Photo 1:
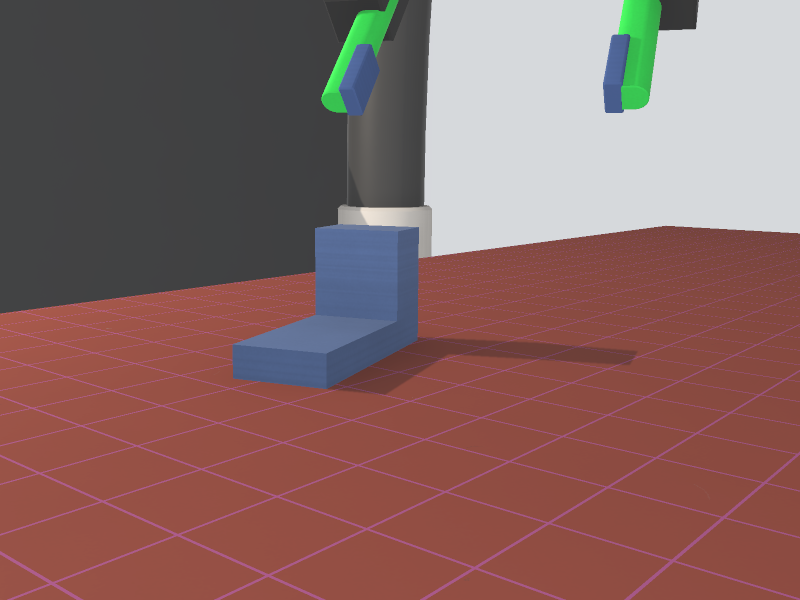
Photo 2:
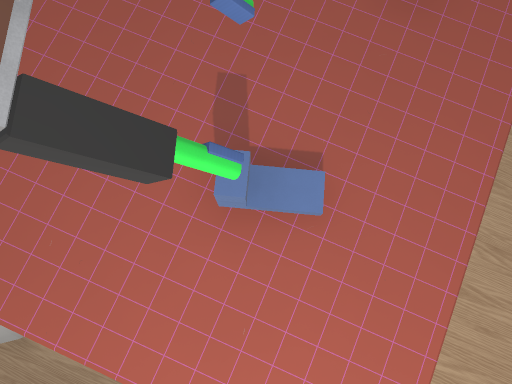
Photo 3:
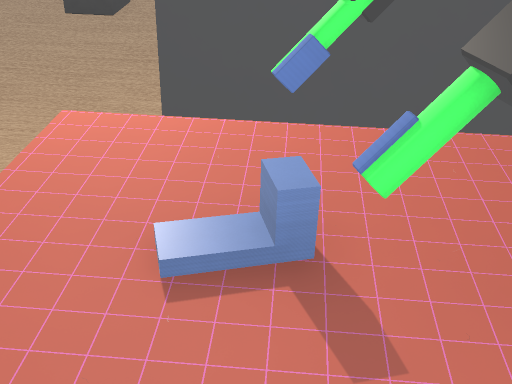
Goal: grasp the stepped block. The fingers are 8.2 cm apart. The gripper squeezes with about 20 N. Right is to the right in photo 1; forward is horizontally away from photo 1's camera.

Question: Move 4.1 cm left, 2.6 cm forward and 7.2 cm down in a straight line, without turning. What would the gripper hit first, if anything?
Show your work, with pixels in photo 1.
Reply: Path of the gripper's tip: (475, 100) to (353, 306)
Height above the table: 8.4 cm to 1.2 cm
Nothing is in the way.
Answer: Nothing
